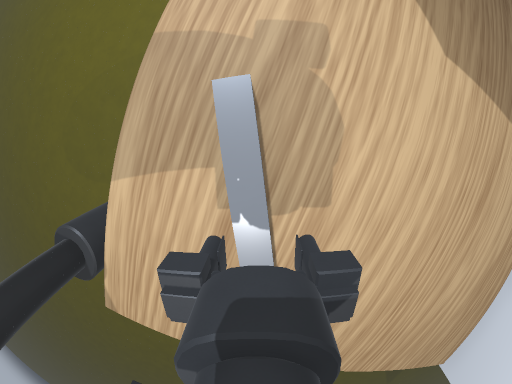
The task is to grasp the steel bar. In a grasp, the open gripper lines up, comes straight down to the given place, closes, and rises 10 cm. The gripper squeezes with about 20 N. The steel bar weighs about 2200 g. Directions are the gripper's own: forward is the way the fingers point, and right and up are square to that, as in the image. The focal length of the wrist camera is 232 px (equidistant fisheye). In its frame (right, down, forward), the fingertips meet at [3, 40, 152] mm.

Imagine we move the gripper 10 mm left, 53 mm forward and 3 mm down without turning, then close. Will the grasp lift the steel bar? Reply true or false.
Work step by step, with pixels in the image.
Open fingertips: [223, 226] and [275, 226]
Their height above the table: 43 mm
Way in: clear.
Between the pads: nothing. They close 11 mm short of it.
Answer: false
